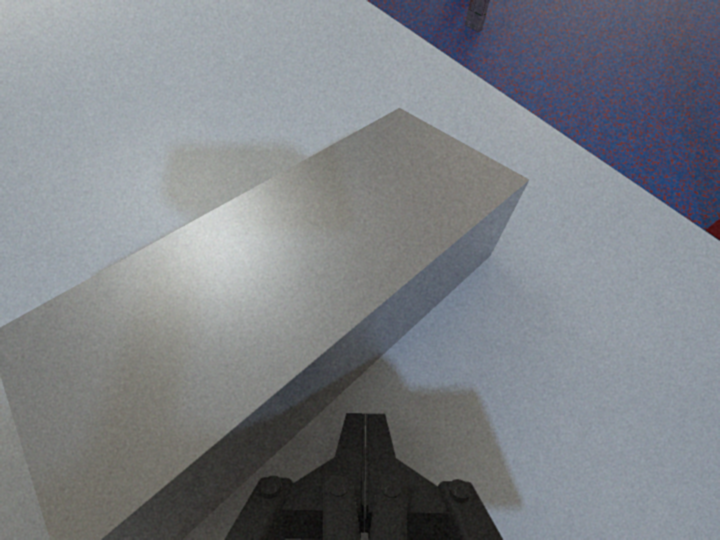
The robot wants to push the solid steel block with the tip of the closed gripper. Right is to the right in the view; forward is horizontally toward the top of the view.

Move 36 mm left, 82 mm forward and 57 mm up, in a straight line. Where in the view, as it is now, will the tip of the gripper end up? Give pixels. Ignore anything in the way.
(243, 96)

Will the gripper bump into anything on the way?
Yes.

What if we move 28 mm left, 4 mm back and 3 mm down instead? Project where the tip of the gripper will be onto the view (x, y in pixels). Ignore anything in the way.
(271, 441)

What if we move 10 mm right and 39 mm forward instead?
(391, 310)

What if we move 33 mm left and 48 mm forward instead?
(277, 289)

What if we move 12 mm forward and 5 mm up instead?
(365, 380)
